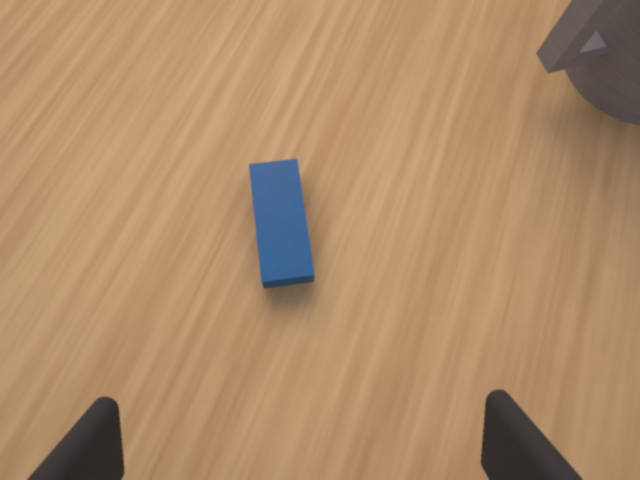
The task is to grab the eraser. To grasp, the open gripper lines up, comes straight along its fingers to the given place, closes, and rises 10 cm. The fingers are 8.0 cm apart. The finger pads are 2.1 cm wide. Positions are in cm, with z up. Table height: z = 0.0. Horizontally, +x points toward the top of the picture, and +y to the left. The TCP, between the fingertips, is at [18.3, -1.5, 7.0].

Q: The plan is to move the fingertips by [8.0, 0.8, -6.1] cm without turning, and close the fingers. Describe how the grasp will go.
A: It's held firmly, and lifts cleanly.

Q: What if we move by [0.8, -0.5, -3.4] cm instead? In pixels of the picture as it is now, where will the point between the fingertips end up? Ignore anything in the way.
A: [320, 396]

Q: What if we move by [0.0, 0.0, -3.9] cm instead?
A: [305, 422]

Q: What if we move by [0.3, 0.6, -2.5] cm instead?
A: [285, 413]

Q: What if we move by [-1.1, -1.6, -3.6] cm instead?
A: [358, 463]
